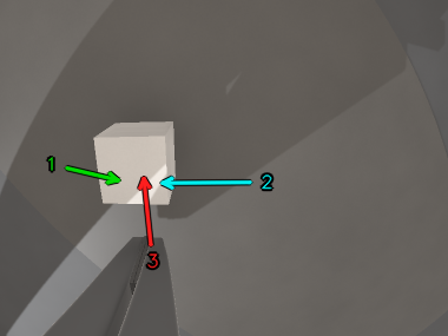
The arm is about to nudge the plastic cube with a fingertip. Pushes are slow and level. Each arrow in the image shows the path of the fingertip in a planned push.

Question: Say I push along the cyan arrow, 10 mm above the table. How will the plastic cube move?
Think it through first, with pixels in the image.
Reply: The push goes from [250, 182] to [162, 183].
In the image, it goes mostly left.
The center of mass is at [139, 160].
The push's line passes below the center of mass.
Pushing left, below the center of mass, turns it clockwise.
Answer: It slides, and turns clockwise by about 35° (seen from above).
